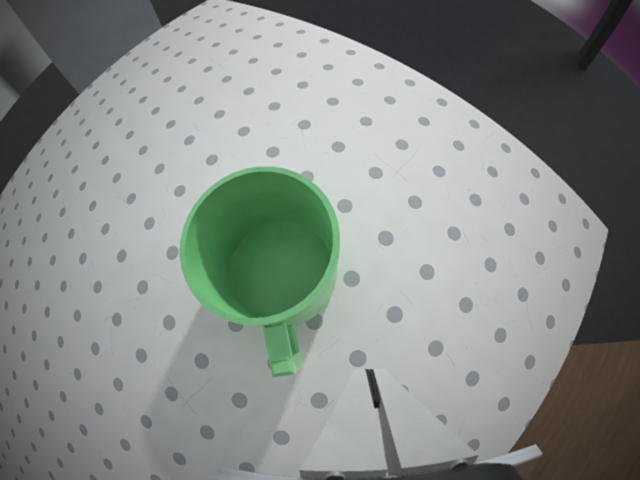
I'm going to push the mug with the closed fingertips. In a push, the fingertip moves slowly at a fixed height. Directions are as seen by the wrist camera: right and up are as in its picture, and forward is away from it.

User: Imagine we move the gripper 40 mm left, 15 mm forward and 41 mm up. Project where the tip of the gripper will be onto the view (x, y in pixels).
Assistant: (287, 286)

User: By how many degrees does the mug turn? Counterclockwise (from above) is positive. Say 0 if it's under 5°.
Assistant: 0

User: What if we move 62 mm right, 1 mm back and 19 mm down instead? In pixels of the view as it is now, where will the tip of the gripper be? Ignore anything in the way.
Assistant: (474, 390)

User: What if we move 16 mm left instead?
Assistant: (335, 373)
